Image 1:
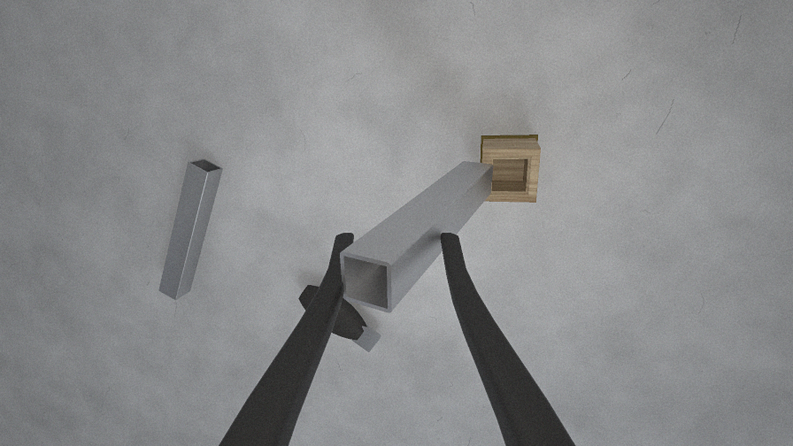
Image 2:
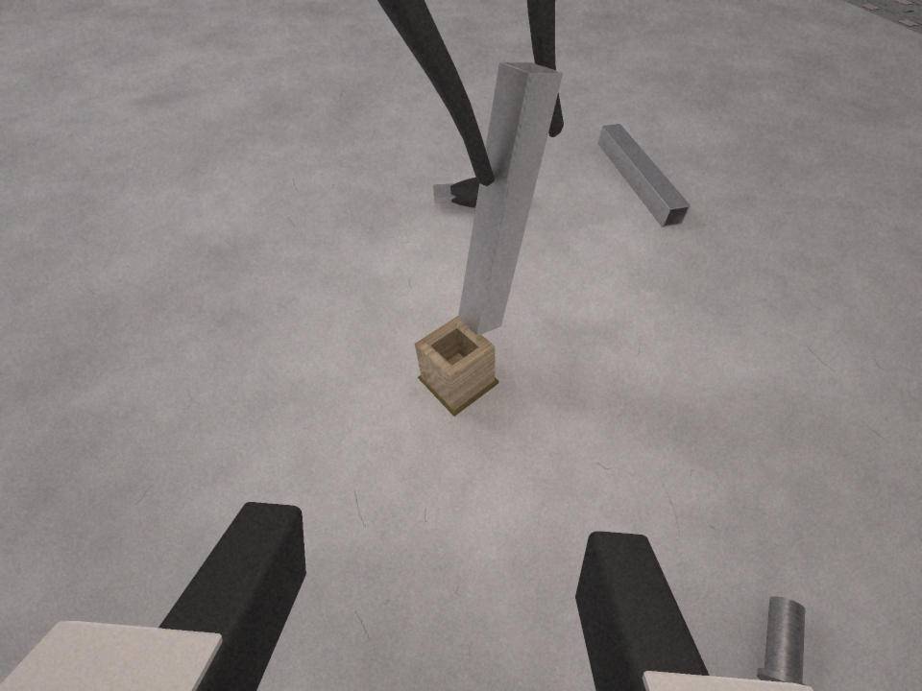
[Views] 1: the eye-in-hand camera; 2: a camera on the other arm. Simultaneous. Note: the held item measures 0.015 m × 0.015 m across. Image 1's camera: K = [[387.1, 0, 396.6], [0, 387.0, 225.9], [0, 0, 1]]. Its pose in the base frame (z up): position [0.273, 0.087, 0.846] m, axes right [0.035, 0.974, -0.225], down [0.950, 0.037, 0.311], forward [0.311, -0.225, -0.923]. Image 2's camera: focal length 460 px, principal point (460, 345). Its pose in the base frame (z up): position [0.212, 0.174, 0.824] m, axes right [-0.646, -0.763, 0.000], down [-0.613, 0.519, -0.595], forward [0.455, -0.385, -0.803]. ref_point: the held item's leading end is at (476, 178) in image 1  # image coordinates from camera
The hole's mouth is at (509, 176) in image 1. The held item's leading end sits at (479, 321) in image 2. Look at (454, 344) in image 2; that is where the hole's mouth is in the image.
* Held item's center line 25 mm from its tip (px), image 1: (459, 193)
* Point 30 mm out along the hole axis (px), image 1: (512, 195)
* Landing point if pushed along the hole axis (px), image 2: (479, 327)
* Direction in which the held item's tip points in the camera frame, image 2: [-0.13, 0.75, 0.65]
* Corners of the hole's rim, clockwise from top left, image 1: (493, 159), (528, 159), (525, 192), (491, 191)
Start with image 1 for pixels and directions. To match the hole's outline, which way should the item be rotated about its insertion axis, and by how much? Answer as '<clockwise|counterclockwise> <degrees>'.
counterclockwise 3.0
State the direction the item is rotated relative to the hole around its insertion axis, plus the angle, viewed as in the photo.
clockwise, 3.0°
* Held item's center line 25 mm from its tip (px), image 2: (489, 275)
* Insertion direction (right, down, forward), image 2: [0.05, 0.64, 0.77]
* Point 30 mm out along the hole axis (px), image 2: (450, 296)
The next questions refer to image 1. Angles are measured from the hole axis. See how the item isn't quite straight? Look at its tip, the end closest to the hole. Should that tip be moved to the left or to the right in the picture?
Left
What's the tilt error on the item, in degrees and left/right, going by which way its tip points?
13.8° right
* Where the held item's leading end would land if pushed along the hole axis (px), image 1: (476, 175)
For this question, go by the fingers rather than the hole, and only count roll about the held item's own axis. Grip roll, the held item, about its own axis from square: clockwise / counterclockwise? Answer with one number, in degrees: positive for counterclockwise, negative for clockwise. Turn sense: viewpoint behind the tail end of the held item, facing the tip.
0.5
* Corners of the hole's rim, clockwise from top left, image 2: (429, 343), (456, 326), (479, 345), (452, 364)
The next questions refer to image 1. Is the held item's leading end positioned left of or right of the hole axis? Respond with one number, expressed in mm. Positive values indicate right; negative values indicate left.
-15.3
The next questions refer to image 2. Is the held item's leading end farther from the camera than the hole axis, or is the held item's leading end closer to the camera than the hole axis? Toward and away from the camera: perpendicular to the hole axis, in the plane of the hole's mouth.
Farther
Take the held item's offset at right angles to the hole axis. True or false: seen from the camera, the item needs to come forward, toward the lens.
True
